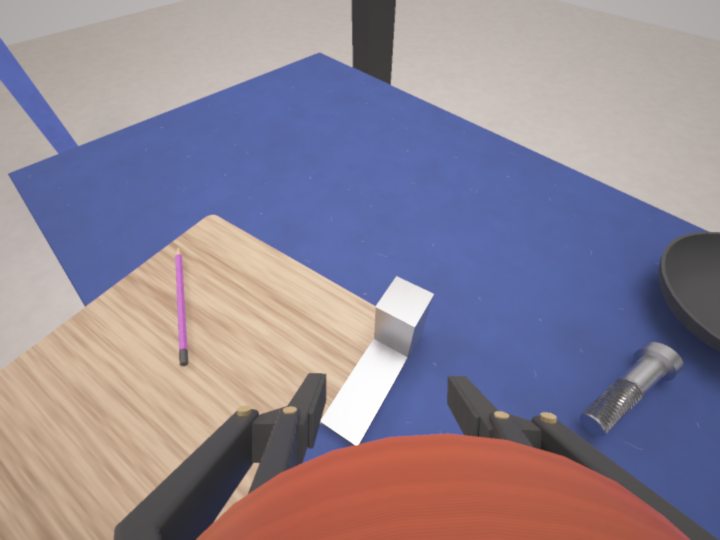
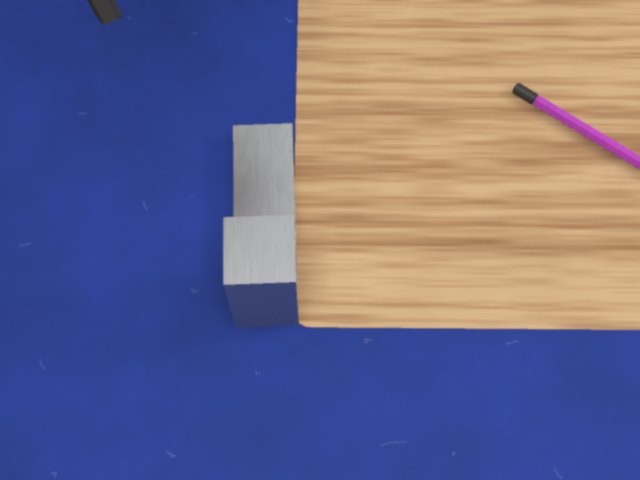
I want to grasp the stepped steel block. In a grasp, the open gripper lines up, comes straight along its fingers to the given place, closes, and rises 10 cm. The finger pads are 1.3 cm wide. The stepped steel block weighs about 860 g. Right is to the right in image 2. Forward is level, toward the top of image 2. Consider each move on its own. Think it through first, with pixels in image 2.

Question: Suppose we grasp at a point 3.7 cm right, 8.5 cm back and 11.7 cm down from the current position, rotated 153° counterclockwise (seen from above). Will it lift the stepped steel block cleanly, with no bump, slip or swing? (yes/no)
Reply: Open fingertips: [216, 268] and [322, 260]
Their height above the table: 2.7 cm
Way in: clear.
The fingers overlap it by 4.7 cm from their tips.
Width at the pads: 3.4 cm
Once gripped, the pads press on it head-on.
Weight: about 860 g
Center of mass: [263, 249]
The pads can hold that.
Answer: yes

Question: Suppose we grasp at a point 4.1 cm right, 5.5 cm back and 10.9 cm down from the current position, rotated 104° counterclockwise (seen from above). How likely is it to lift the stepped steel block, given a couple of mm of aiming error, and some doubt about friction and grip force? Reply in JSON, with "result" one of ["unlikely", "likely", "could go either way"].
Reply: Open fingertips: [240, 173] and [314, 239]
Their height above the table: 3.4 cm
Way in: a finger hits the stepped steel block at [274, 273].
Answer: {"result": "unlikely"}

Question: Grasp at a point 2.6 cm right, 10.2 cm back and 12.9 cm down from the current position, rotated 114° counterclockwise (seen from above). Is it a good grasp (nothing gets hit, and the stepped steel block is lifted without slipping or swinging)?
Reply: Open fingertips: [206, 275] and [291, 331]
Their height above the table: 1.5 cm
Way in: clear.
The fingers overlap it by 2.5 cm from their tips.
They meet a corner or a slope.
That's too steep for friction to hold.
Answer: No

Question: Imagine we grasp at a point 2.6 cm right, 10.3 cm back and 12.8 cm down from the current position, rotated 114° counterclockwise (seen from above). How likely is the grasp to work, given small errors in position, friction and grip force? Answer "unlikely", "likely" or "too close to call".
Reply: Open fingertips: [205, 276] and [291, 331]
Their height above the table: 1.6 cm
Way in: clear.
The fingers overlap it by 2.3 cm from their tips.
They meet a corner or a slope.
That's too steep for friction to hold.
Answer: unlikely

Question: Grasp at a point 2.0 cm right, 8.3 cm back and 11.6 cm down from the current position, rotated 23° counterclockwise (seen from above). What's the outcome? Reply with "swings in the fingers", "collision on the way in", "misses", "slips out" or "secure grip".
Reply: Open fingertips: [205, 301] and [268, 220]
Their height above the table: 2.7 cm
Way in: clear.
The fingers overlap it by 1.7 cm from their tips.
They meet a corner or a slope.
That's too steep for friction to hold.
Answer: slips out

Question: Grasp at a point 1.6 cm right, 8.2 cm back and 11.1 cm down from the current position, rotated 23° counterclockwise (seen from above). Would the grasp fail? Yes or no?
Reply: Open fingertips: [195, 295] and [258, 214]
Their height above the table: 3.3 cm
Way in: clear.
The fingers overlap it by 1.0 cm from their tips.
They meet a corner or a slope.
That's too steep for friction to hold.
Answer: Yes

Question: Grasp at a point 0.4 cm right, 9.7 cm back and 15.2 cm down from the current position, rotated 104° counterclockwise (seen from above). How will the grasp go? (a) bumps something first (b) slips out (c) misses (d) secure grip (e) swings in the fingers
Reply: Open fingertips: [178, 275] and [248, 341]
Their height above the table: -0.8 cm
Way in: a finger hits the table at [237, 367].
Answer: a
